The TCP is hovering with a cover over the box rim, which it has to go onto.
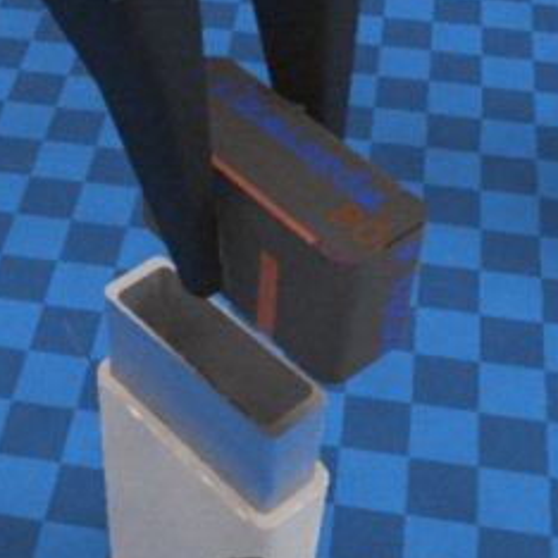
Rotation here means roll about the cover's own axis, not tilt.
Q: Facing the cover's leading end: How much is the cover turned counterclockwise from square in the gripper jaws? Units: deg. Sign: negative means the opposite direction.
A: 3
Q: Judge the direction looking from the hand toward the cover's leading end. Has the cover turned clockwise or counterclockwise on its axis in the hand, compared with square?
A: Clockwise
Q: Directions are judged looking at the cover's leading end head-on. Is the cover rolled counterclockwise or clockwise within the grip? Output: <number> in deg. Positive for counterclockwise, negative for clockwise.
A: 3
